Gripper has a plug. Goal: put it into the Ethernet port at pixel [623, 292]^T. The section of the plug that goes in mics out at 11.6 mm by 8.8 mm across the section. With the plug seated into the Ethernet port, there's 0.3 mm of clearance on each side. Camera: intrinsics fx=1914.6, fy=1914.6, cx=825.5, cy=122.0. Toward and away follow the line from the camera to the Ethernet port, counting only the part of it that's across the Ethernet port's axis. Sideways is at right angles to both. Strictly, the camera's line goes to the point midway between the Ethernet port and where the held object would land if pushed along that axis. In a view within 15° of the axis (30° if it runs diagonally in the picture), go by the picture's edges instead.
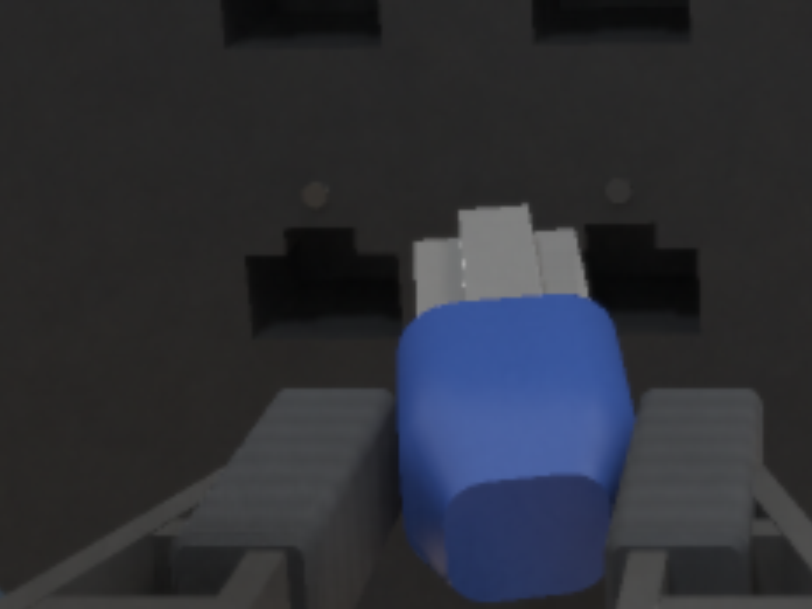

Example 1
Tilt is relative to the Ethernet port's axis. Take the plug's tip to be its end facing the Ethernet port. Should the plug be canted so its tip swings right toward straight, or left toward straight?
Right
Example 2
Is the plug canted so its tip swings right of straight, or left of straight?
Left
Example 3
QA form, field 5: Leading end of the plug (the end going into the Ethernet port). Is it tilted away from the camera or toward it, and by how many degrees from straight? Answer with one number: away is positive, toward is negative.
-3.6°
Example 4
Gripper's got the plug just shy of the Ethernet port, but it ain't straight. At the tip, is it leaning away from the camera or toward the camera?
Toward
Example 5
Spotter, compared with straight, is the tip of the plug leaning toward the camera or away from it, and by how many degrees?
Toward the camera, 3.6°
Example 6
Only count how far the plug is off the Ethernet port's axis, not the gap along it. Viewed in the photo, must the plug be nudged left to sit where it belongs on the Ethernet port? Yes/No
No
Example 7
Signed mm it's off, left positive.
9.5 mm
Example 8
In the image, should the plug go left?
No
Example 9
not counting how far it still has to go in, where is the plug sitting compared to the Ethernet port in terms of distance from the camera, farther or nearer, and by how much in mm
nearer, 2.1 mm
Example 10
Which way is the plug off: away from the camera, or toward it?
toward
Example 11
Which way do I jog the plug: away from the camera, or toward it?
away
